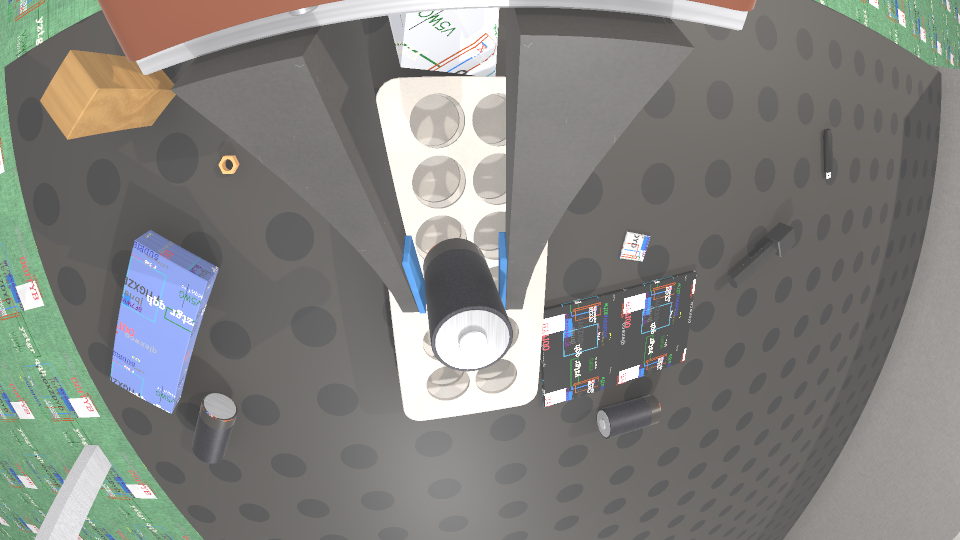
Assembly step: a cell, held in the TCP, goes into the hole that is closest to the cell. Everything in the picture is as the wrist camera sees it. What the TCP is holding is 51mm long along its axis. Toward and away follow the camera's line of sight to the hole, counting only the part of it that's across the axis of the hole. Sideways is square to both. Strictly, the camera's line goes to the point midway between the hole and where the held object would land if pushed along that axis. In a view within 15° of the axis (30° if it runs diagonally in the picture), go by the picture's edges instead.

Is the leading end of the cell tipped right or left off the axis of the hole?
right
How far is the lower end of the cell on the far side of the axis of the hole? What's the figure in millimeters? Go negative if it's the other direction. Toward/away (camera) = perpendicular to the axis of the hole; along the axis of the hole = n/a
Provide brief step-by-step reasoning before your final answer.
Leading end at x=454, y=266, hole at x=441, y=240
Gap along the axis ≈ 40.8 mm
Pushed straight in, it lands at x=440, y=237
Its miss has a component of 3.2 px toward the camera
Scale that way ≈ 1.87 px/mm
Offset = 3.2 / 1.87 = 1.7 mm
=> -1.7
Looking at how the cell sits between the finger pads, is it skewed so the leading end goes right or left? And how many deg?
left, 10°
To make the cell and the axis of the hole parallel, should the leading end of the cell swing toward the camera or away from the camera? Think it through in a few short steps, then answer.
Leading end at x=454, y=266
50 mm back along its center line: x=472, y=341
If it were straight, that would be at x=483, y=325
The difference has a component of 10.7 px away from the camera
At about 2.71 px/mm, that's 10.7 / 2.71 = 3.9 mm
Its rear end leans asin(3.9 / 50) = 4° that way, so its leading end points toward the camera
=> away
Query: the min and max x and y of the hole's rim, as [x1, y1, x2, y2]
[415, 215, 466, 265]
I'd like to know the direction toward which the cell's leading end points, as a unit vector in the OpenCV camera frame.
[-0.16, -0.47, 0.87]
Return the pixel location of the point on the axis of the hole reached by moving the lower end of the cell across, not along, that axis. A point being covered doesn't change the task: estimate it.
x=455, y=270
